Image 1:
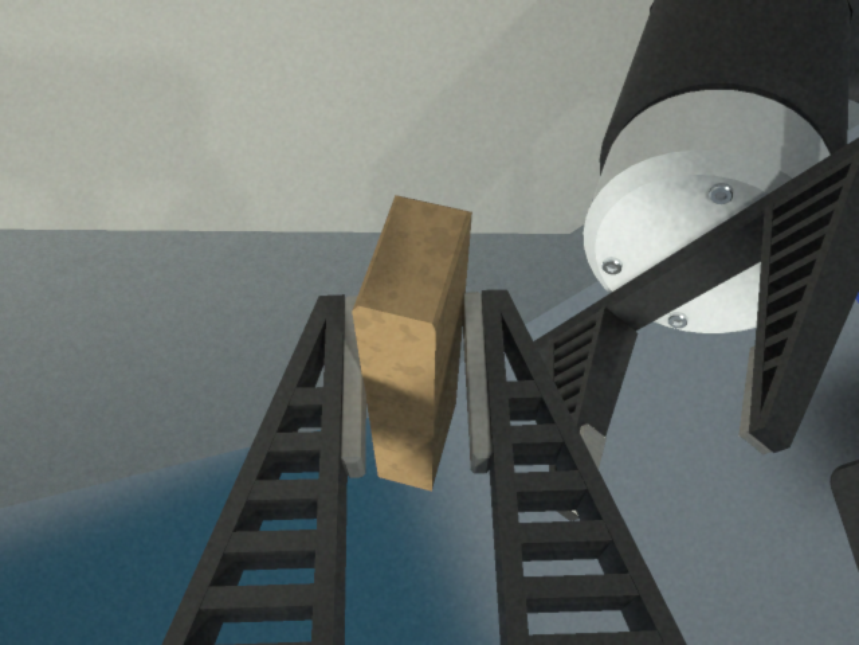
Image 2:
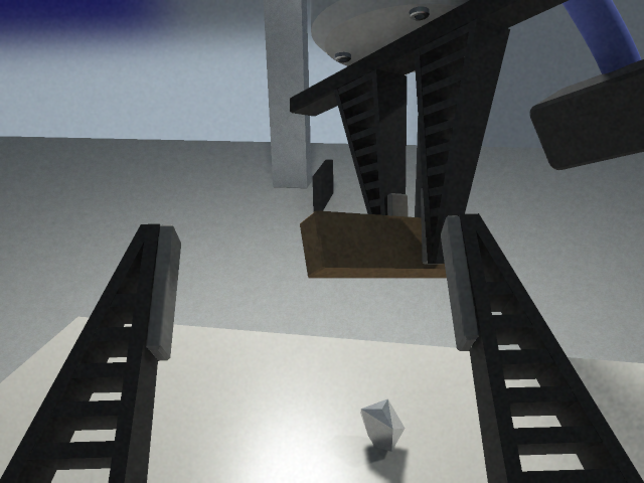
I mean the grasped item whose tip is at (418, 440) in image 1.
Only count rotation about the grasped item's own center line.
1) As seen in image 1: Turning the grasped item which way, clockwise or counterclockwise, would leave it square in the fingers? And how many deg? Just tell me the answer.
Counterclockwise, 17°
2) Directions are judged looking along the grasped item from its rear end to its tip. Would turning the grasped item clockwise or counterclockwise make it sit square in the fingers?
Counterclockwise
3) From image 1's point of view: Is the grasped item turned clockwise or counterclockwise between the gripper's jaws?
Clockwise
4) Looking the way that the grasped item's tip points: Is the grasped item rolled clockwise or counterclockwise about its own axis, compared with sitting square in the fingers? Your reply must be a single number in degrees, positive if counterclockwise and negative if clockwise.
-17
